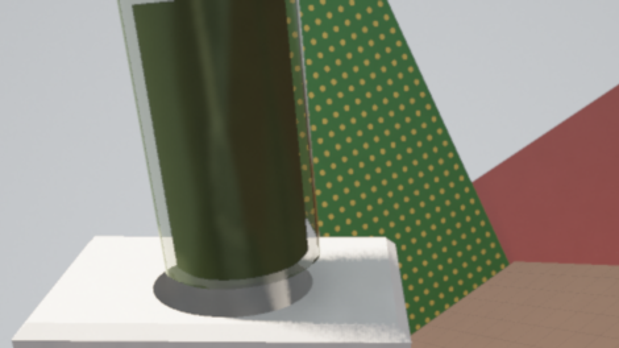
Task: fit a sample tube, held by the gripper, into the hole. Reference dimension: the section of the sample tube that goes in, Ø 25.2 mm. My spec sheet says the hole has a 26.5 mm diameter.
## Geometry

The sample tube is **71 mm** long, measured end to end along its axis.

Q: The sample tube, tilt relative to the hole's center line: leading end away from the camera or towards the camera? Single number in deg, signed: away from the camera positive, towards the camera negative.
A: -5
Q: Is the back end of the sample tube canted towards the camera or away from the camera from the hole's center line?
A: Away
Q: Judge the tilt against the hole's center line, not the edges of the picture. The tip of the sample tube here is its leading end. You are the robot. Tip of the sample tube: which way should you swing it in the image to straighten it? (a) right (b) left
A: b
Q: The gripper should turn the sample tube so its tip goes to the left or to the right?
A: So the tip goes to the left.
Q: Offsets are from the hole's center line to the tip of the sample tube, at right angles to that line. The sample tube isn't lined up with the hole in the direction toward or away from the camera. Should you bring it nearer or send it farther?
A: Farther
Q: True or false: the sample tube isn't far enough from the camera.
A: True
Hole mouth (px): (233, 282)
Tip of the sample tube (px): (244, 264)
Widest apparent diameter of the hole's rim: 160 px
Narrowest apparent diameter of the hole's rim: 65 px
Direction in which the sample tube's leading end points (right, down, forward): [0.08, 0.90, 0.42]
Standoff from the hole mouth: 3.6 mm
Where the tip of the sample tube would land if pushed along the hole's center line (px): (245, 285)
